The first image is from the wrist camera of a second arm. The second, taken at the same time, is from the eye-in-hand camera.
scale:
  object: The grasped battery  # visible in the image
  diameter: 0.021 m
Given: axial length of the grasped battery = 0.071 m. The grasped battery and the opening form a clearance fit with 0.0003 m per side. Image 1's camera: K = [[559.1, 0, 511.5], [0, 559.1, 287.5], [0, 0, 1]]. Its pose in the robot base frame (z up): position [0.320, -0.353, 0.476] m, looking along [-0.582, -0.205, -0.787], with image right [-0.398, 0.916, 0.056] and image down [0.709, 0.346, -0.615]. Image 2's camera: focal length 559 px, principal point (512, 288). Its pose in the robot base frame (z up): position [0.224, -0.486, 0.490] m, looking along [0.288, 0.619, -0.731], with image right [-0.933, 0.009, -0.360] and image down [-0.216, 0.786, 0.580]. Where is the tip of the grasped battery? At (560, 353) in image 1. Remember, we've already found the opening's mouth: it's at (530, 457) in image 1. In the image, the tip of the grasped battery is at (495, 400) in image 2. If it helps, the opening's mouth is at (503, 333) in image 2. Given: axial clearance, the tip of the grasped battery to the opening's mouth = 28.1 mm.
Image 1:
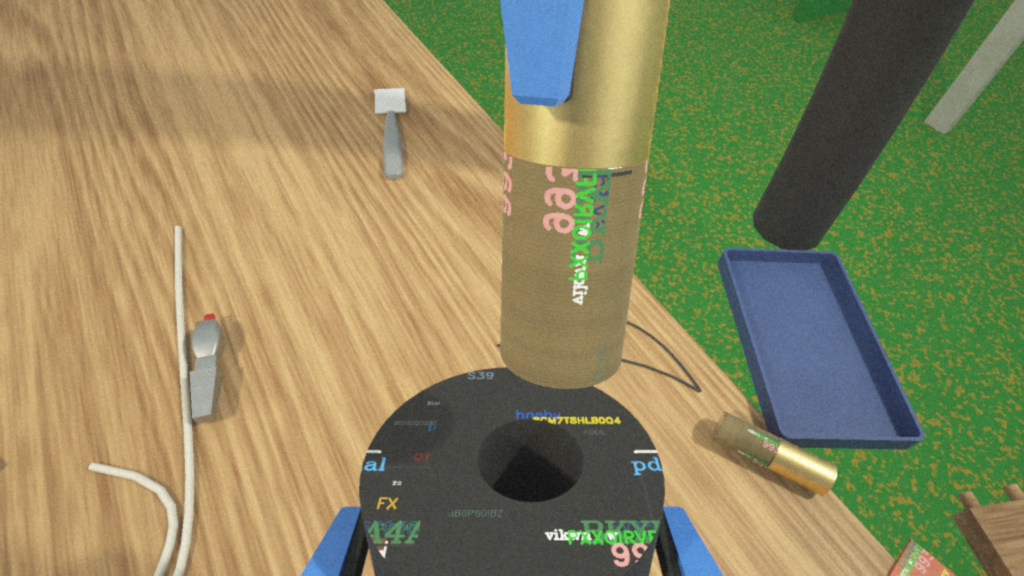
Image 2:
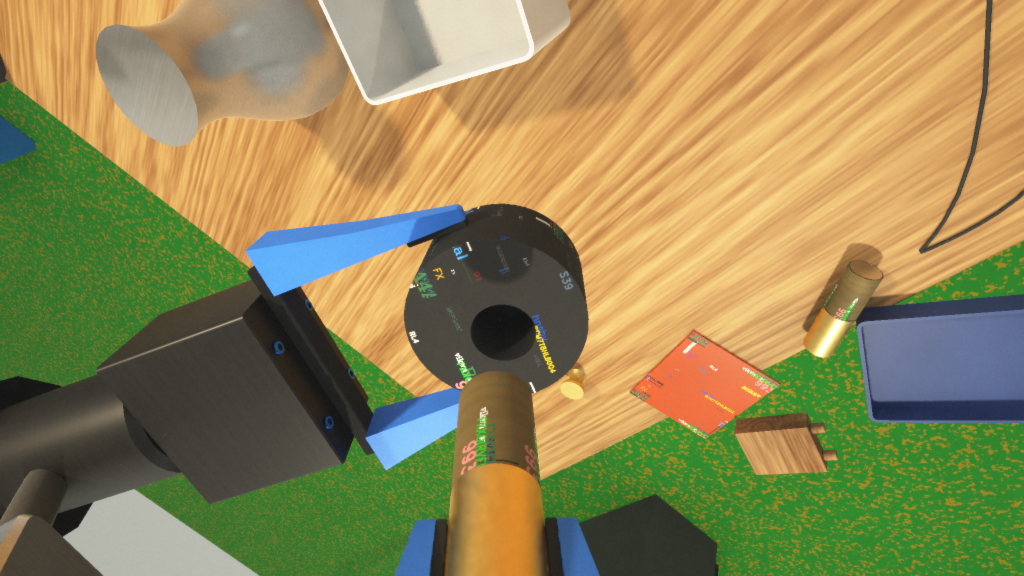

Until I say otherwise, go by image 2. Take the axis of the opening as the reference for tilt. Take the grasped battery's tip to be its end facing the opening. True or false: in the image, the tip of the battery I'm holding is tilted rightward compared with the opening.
False
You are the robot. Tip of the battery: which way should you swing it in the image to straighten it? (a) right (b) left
a
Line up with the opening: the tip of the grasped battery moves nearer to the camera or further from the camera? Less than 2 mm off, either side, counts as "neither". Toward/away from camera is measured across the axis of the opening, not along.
nearer
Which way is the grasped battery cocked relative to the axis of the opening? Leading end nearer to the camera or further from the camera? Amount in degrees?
further, 1°
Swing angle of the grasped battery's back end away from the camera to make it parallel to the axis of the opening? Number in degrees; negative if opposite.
1
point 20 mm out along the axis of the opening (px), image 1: (532, 381)
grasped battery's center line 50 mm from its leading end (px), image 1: (584, 40)
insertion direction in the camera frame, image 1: [0.00, 0.86, 0.52]
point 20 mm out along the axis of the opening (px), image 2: (498, 369)
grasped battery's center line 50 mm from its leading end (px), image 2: (496, 552)
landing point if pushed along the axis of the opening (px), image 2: (502, 346)
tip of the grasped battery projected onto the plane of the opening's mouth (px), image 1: (554, 465)
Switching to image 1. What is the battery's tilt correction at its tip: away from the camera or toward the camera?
The tip needs 5° away from the camera.
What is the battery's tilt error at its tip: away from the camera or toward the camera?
The tip is off by 5° toward the camera.
